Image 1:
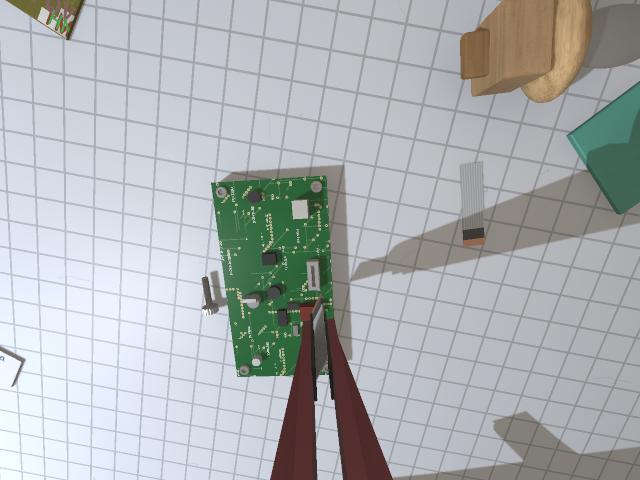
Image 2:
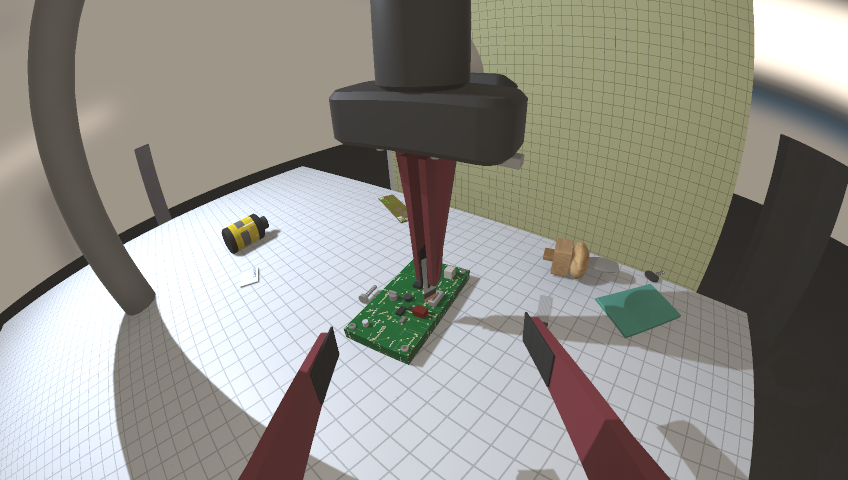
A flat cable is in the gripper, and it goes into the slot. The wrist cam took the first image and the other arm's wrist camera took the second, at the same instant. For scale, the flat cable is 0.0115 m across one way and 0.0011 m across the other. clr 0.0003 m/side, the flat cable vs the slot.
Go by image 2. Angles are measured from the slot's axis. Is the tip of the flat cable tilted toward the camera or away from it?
away
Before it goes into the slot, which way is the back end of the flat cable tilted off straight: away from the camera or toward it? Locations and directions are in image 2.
The back end is tilted 9° toward the camera.
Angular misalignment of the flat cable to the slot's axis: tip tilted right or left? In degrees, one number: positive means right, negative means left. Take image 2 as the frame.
0
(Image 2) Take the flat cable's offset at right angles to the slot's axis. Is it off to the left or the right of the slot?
left
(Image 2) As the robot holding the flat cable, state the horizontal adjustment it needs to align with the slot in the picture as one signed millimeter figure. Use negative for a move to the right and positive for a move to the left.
-4.9 mm
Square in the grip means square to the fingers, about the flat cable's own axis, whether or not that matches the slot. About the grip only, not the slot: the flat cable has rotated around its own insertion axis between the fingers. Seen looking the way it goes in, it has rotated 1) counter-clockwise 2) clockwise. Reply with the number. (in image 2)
2
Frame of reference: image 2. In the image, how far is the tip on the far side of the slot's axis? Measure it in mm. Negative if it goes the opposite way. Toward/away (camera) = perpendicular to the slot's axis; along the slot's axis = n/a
-11.7
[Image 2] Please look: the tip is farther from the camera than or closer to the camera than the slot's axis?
Closer
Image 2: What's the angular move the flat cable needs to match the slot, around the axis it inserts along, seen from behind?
27 degrees counterclockwise
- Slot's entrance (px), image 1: (313, 276)
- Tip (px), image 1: (316, 302)
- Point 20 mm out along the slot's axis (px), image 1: (310, 290)
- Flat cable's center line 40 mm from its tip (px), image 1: (321, 356)
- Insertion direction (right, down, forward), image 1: [0.04, -0.21, 0.98]
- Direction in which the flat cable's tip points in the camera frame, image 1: [-0.05, -0.33, 0.94]
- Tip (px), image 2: (430, 298)
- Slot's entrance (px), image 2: (435, 295)
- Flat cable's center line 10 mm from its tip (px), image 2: (429, 290)
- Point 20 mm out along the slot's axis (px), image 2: (434, 277)
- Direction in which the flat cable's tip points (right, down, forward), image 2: [0.04, 0.77, 0.64]
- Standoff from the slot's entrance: 7.2 mm
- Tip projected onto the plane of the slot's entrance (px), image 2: (430, 305)
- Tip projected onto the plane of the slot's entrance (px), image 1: (317, 297)
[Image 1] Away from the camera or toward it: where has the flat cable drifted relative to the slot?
Away from it
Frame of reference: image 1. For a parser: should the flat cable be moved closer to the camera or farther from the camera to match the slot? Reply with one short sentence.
It should be moved closer to the camera.
